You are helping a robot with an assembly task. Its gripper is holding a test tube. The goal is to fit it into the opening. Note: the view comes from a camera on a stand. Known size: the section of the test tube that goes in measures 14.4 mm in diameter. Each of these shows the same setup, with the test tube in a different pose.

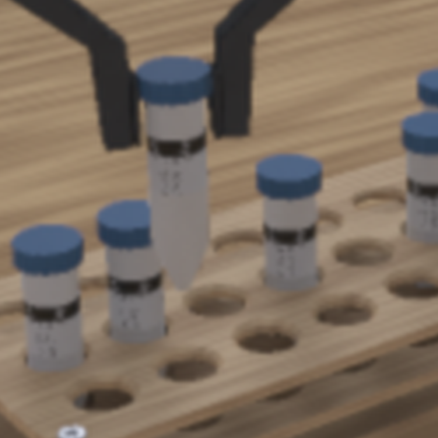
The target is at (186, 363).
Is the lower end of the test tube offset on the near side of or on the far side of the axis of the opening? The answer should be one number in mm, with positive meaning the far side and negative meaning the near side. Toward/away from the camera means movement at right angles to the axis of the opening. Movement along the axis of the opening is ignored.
0.0
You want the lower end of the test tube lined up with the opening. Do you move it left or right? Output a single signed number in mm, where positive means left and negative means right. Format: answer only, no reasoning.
0.0
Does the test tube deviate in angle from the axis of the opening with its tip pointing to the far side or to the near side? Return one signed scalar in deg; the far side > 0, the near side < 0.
0
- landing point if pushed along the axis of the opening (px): (186, 363)

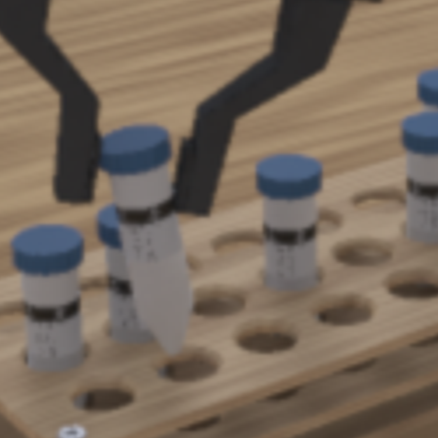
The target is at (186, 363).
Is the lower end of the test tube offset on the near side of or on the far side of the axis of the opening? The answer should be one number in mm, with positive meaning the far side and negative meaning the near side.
-2.8
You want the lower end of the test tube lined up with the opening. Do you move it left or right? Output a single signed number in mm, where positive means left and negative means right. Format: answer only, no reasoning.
-2.9
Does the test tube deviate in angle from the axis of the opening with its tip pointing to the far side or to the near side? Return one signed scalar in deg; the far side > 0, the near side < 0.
-2
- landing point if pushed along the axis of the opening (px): (175, 369)

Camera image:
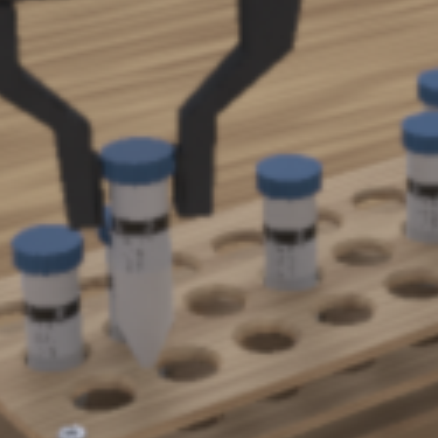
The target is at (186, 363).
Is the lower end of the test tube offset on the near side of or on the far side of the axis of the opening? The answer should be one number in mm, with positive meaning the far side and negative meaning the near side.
-1.6
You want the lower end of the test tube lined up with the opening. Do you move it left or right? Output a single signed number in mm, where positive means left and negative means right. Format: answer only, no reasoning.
-9.8
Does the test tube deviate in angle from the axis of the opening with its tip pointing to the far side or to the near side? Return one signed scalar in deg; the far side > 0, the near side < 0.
-2
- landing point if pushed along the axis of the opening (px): (147, 368)

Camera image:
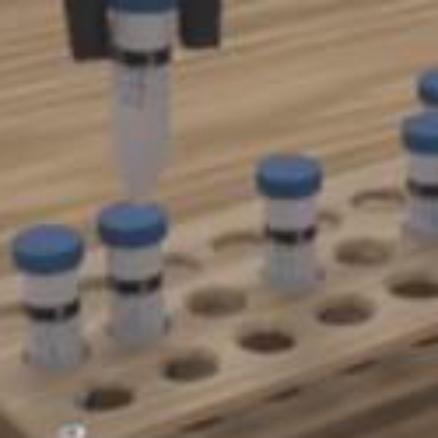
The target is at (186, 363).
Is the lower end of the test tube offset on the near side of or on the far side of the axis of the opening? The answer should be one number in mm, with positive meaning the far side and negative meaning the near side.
+4.7
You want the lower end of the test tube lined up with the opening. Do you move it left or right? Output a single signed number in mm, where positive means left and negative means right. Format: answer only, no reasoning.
-9.7
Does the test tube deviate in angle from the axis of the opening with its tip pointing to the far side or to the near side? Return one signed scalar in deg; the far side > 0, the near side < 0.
0
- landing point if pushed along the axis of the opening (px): (147, 356)

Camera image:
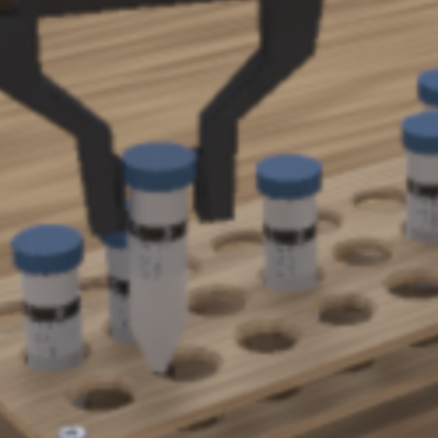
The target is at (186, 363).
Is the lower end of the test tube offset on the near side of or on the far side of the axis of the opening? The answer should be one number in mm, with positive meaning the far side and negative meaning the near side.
-2.3
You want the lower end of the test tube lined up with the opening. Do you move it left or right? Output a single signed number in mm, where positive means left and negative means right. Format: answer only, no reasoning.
-7.2
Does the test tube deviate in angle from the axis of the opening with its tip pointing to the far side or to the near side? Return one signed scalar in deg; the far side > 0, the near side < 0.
0
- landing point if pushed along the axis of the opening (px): (158, 369)

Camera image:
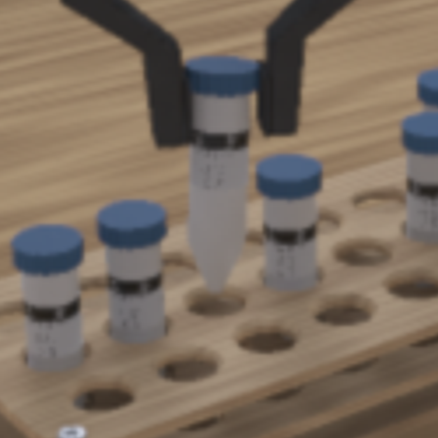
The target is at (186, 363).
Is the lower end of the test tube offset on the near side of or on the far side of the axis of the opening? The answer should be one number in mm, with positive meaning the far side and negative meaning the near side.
+1.0
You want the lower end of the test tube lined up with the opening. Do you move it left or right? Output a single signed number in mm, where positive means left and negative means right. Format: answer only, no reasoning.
+7.9
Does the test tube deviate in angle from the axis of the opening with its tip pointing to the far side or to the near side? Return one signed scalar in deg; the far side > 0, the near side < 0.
-7
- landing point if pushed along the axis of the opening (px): (218, 359)

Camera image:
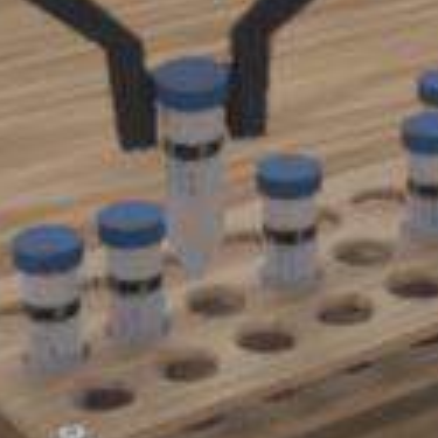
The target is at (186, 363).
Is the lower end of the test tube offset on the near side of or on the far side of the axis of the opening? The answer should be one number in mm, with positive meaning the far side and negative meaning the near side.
+5.1
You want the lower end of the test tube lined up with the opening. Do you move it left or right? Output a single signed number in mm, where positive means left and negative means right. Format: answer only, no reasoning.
+3.3
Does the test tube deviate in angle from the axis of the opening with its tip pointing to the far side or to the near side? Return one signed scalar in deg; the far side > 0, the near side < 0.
+7
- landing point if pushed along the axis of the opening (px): (199, 352)

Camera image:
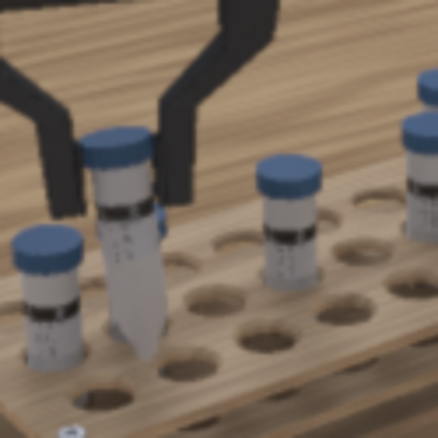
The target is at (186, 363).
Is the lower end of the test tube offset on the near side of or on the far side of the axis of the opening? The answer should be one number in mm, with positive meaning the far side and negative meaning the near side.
-2.1
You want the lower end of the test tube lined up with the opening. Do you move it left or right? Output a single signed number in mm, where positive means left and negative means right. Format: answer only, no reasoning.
-9.8
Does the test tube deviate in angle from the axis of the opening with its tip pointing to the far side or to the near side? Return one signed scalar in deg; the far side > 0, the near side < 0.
-7
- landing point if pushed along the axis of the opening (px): (148, 369)
